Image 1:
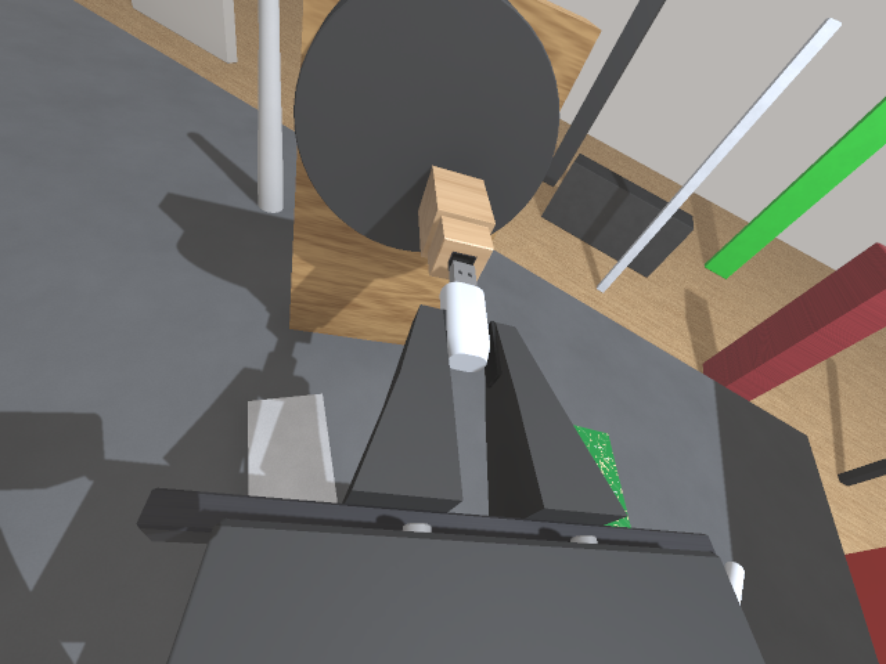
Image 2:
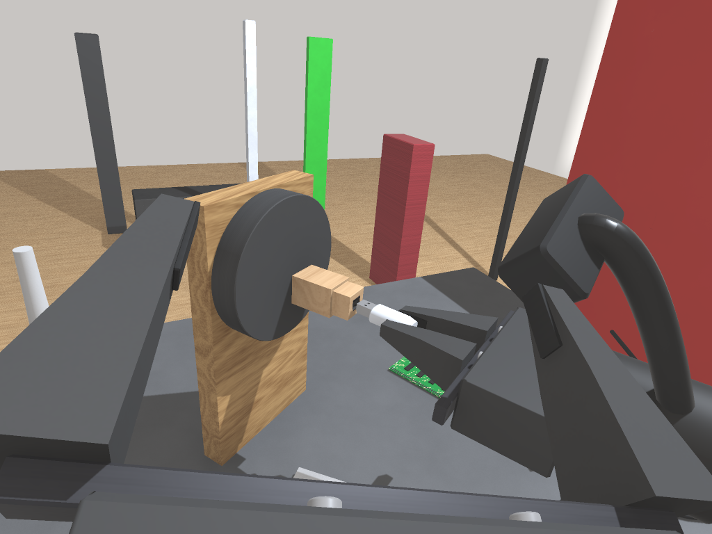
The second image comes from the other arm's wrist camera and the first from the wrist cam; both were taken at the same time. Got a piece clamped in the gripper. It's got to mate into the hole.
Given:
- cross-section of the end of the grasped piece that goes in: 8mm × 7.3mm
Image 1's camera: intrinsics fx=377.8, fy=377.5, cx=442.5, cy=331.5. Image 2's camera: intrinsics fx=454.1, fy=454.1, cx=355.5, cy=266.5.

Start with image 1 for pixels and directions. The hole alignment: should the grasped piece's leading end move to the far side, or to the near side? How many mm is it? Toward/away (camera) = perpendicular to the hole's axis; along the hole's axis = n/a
0.9 mm to the near side
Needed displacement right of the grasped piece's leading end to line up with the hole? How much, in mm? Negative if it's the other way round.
0.6
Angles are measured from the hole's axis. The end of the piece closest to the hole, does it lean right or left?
It leans right.
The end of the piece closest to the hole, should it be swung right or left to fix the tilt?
It should be swung left.
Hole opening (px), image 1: [460, 263]
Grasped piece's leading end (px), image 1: [460, 270]
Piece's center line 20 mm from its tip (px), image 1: [463, 311]
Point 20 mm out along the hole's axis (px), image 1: [467, 303]
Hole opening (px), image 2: [356, 303]
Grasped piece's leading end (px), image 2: [359, 306]
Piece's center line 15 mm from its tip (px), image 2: [378, 314]
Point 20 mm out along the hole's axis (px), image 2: [382, 313]
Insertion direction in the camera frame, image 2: [-0.86, -0.28, 0.44]
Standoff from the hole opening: 2.6 mm
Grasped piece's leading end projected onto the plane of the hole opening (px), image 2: [355, 305]
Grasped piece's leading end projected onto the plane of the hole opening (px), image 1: [459, 265]
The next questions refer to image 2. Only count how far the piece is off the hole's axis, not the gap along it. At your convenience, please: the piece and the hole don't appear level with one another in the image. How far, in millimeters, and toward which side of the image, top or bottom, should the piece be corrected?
Toward the top, 0.9 mm
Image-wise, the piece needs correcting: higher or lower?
Higher
